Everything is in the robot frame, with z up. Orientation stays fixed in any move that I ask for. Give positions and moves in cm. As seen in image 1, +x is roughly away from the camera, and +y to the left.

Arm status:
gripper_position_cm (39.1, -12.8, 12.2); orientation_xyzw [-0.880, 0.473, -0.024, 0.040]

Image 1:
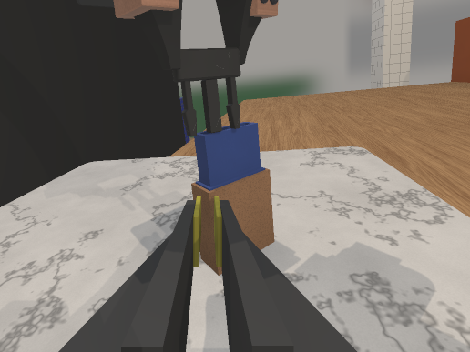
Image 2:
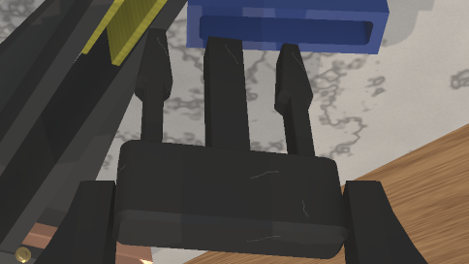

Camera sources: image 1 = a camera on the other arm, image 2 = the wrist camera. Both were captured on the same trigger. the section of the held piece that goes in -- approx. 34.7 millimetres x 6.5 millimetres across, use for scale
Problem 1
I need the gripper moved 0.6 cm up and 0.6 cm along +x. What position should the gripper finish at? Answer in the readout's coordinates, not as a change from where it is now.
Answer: (39.7, -12.8, 12.8)
